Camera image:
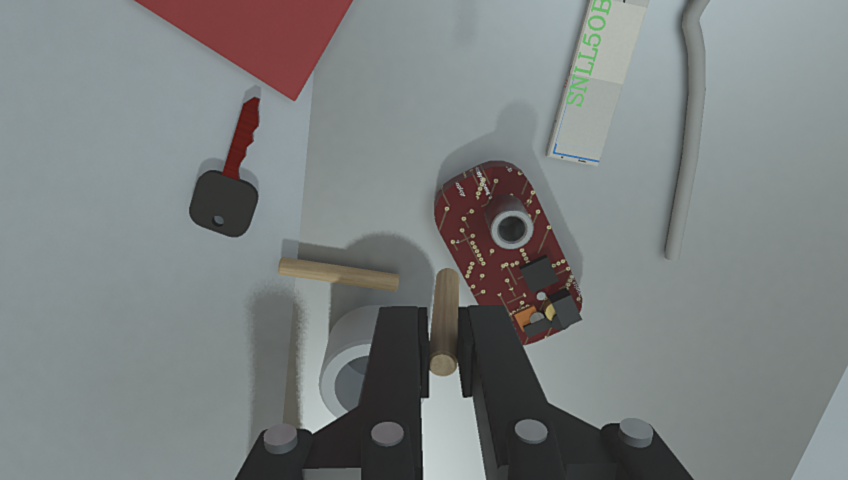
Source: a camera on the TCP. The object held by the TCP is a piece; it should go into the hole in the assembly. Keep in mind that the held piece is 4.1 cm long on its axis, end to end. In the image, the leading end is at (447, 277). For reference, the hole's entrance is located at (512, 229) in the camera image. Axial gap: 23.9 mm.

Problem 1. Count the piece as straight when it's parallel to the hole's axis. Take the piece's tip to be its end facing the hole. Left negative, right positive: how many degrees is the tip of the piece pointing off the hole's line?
5°

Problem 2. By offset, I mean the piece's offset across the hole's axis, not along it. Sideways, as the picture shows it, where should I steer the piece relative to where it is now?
Further right

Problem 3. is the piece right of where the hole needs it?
no

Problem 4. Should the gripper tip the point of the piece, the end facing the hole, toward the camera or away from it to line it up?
Toward the camera

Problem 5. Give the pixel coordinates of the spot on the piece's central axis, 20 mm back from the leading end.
(445, 313)

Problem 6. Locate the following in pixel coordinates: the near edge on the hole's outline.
(508, 217)

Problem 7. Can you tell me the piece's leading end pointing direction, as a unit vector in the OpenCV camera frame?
[0.06, -0.37, 0.93]

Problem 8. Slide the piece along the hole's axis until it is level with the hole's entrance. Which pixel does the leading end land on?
(442, 244)
